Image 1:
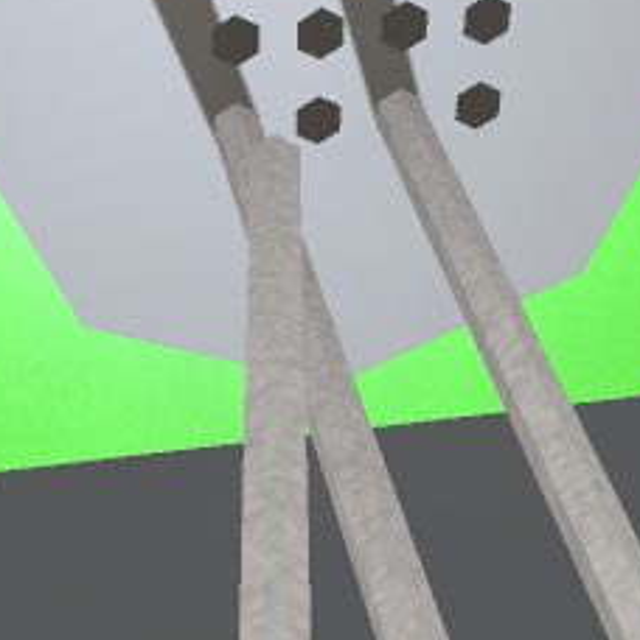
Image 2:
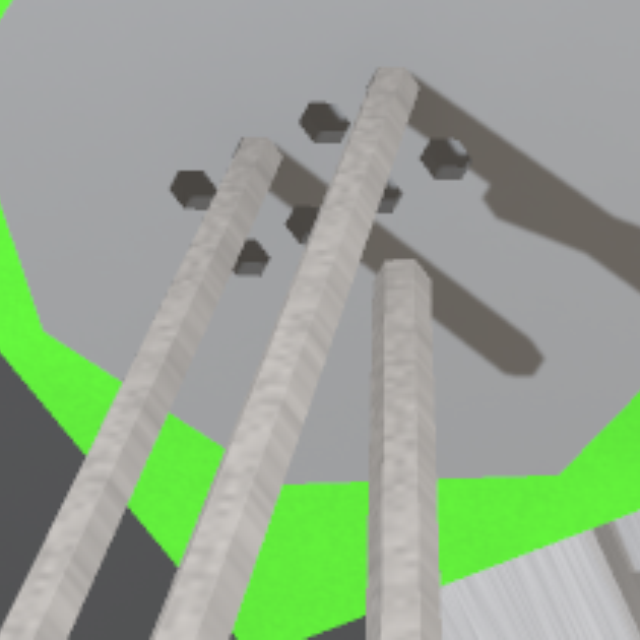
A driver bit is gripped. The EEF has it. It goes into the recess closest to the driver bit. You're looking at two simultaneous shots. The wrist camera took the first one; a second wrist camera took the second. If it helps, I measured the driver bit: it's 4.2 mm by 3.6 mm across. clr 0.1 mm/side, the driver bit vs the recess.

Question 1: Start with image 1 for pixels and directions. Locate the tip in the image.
[275, 159]
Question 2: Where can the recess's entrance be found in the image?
[235, 41]
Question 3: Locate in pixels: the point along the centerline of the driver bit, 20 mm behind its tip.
[275, 302]
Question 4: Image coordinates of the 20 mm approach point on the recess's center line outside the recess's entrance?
[283, 171]
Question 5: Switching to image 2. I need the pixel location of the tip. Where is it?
[401, 278]
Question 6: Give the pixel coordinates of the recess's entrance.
[446, 159]
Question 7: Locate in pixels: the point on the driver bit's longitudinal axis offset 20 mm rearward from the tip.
[402, 463]
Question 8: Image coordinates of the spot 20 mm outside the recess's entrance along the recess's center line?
[399, 314]
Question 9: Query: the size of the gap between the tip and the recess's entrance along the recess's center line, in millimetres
16.9
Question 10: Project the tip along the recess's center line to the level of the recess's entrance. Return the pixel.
[440, 151]
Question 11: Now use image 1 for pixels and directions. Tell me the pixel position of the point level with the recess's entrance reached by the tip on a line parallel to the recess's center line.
[235, 51]
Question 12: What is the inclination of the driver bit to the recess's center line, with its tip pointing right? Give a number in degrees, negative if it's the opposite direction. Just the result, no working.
9
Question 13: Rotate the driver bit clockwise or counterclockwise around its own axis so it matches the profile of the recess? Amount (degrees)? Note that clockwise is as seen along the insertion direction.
0°
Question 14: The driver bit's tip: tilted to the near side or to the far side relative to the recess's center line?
Far side
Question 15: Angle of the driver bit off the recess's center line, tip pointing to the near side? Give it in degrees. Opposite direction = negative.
-7
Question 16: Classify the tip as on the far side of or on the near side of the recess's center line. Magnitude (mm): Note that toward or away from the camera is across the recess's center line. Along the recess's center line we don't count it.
0.8 mm to the far side
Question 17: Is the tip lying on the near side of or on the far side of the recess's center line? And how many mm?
0.8 mm to the far side
